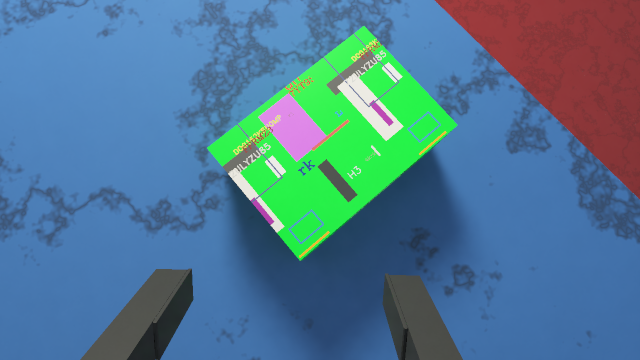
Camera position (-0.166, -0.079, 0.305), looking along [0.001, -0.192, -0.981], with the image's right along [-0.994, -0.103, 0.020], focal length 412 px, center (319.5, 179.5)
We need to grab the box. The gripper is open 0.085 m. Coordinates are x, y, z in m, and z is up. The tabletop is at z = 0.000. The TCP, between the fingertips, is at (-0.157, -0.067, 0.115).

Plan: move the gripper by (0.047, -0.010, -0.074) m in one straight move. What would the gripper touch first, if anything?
The box

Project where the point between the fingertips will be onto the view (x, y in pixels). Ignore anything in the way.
(222, 254)
